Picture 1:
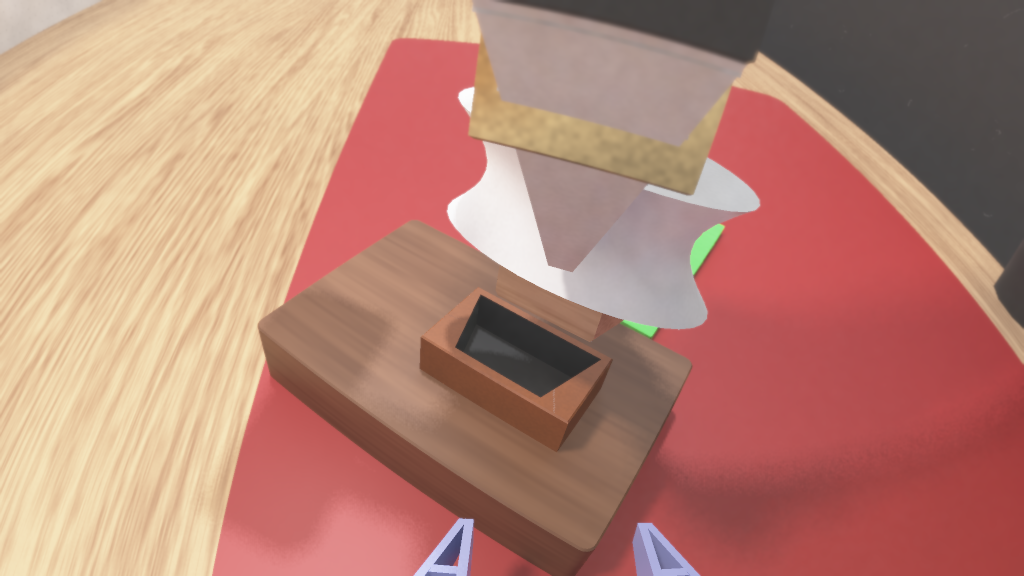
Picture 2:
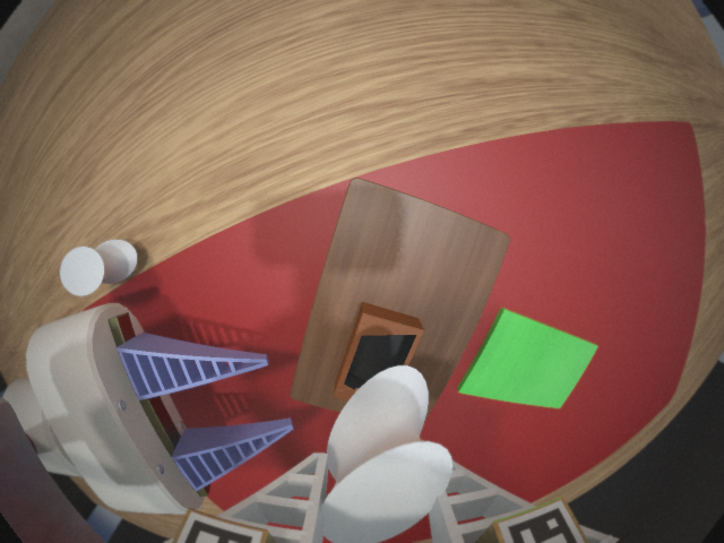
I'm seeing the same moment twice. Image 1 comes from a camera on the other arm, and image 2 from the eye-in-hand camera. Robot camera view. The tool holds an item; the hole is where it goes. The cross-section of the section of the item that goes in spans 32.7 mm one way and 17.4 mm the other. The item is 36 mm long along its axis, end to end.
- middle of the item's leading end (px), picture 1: [561, 296]
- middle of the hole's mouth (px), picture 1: [518, 347]
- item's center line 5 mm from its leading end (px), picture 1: [566, 278]
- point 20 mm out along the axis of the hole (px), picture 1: [533, 283]
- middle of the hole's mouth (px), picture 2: [376, 367]
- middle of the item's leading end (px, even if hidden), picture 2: [372, 416]
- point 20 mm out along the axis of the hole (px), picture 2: [379, 401]
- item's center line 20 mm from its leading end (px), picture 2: [374, 463]
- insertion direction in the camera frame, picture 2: [0.00, -0.23, 0.97]
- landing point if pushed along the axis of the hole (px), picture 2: [370, 380]
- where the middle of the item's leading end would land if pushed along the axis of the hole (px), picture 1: [543, 361]
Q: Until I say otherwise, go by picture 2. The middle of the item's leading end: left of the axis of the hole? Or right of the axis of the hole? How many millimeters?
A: 2.5 mm left
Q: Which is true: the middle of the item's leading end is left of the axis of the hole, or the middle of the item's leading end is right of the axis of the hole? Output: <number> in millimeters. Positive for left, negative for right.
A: 2.5
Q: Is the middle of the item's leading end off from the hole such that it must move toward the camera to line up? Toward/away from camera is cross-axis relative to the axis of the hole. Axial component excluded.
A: yes
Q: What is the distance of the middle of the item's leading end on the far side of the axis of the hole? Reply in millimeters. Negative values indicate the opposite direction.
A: 6.3
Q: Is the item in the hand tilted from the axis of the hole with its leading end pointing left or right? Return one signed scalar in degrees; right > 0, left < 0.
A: 0
